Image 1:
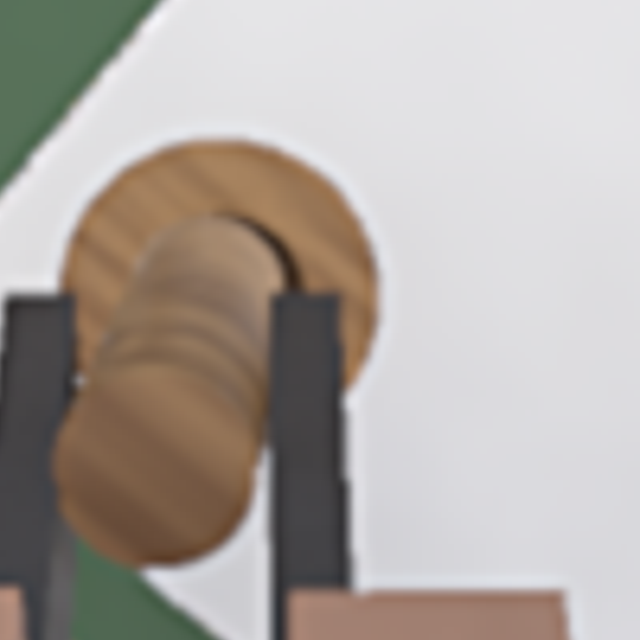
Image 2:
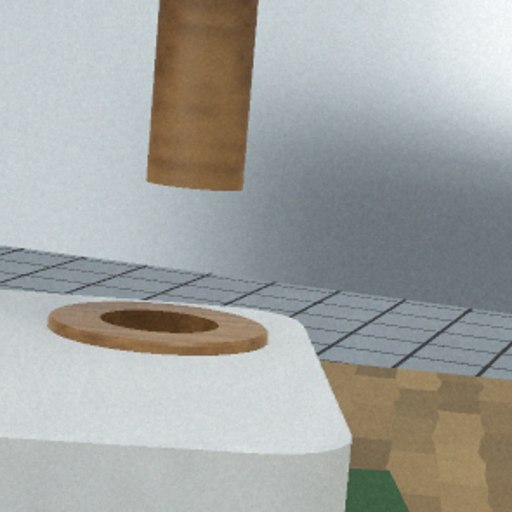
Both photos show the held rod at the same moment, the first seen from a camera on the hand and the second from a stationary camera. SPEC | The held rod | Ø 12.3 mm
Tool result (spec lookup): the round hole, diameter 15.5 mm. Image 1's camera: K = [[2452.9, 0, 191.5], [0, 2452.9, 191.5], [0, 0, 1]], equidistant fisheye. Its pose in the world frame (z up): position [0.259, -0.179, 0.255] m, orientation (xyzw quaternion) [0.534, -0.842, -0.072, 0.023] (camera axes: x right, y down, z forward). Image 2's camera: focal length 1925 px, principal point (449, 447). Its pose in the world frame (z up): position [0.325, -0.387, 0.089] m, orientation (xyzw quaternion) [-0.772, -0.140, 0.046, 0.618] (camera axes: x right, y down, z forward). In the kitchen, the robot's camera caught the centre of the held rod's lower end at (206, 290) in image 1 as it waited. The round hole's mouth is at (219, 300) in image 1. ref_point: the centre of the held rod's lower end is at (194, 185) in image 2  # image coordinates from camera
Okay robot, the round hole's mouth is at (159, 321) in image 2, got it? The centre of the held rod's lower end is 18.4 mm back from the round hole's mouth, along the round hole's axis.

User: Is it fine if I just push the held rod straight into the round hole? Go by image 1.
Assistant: Not yet. Shift the held rod 4.3 mm toward the bottom of the picture. Then push it straight in.
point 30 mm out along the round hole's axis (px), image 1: (208, 375)
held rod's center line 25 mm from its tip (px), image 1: (186, 364)
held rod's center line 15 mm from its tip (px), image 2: (203, 65)
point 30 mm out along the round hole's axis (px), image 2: (175, 89)
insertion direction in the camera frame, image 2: [-0.10, 0.97, 0.23]
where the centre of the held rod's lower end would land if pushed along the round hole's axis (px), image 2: (184, 327)
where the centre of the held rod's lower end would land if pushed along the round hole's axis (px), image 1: (213, 251)
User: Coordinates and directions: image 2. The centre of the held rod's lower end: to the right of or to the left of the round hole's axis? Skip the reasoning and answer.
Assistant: right
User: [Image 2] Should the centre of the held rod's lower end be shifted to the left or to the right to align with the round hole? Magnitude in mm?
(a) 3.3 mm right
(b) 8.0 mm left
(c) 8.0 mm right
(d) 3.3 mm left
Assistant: d
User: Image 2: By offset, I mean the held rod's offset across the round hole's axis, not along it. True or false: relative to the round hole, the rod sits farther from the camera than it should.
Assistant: False
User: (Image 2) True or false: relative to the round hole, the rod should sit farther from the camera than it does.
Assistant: True
